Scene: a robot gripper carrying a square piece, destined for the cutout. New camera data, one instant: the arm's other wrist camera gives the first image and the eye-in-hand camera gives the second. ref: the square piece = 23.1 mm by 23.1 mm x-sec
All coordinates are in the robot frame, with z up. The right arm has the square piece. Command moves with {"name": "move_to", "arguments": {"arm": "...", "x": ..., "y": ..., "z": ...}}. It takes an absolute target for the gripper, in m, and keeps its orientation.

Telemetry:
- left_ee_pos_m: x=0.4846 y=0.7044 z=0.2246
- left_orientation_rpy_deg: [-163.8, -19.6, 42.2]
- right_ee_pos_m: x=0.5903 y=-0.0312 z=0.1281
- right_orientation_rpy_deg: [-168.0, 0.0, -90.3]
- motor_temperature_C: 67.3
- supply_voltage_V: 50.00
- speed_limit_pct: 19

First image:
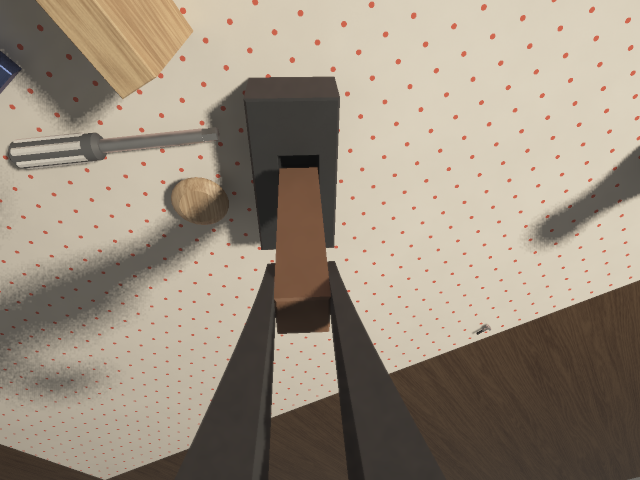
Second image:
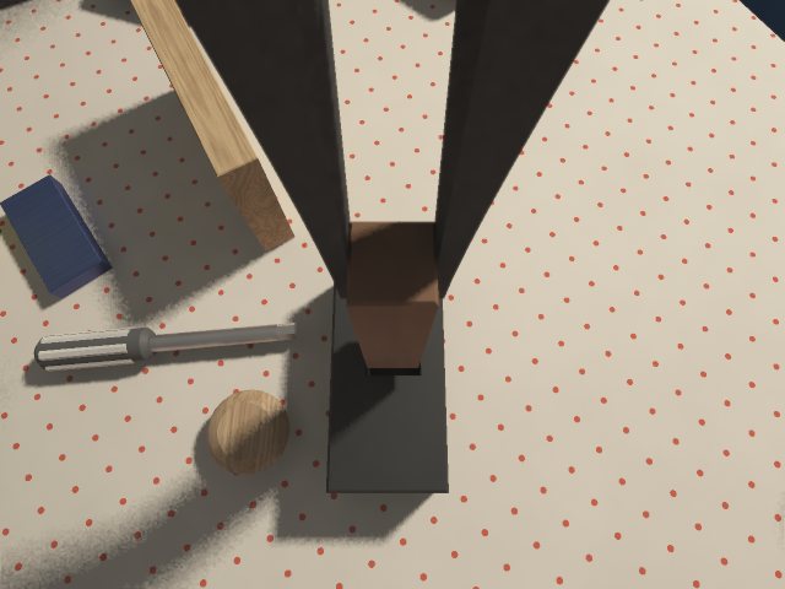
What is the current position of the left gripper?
x=0.4846 y=0.7044 z=0.2246
